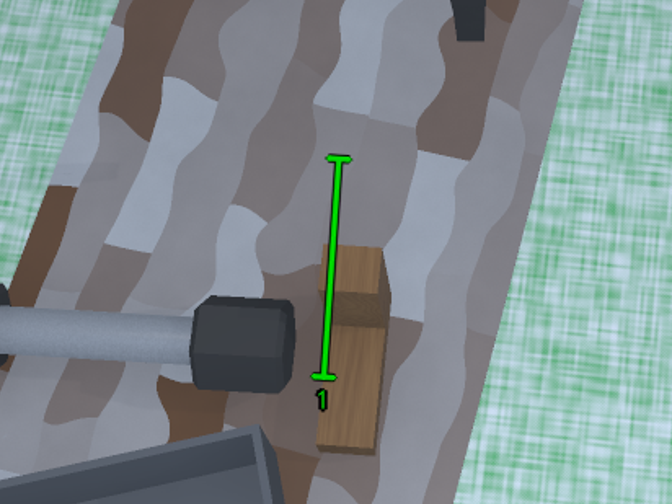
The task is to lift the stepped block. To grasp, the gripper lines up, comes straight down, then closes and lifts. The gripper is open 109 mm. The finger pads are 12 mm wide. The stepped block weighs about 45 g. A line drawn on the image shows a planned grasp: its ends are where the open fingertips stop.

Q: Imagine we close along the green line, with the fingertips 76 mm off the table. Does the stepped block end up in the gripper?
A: No
